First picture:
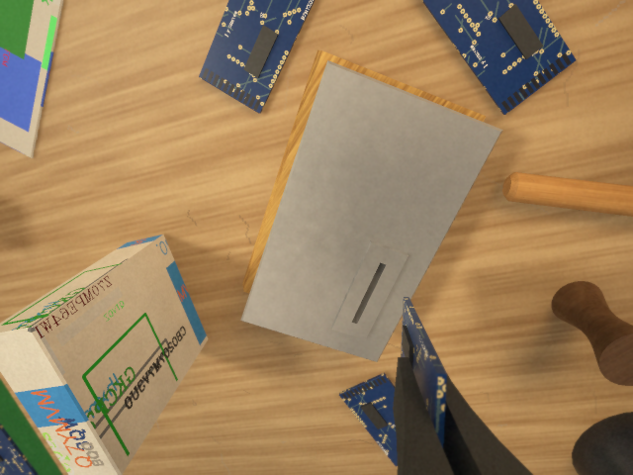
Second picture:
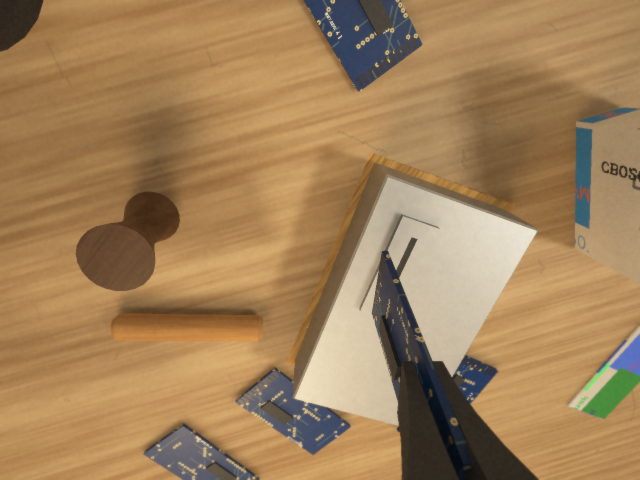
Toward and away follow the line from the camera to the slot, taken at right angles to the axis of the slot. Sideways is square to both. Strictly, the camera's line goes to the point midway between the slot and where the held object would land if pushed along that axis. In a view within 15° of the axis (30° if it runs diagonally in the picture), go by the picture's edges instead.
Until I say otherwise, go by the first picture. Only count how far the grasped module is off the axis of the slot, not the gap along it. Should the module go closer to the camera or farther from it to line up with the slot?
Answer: Closer
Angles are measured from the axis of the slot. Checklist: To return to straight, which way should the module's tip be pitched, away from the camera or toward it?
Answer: The tip should be pitched 19° toward the camera.
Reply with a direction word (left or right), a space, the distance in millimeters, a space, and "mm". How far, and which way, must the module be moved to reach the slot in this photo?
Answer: left 8 mm
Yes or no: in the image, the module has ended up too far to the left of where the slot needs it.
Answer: No
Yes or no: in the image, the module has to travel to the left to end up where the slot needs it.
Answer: Yes
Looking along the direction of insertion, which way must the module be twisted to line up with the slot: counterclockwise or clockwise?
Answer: clockwise
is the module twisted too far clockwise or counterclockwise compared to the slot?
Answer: counterclockwise
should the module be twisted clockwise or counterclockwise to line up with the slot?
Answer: clockwise
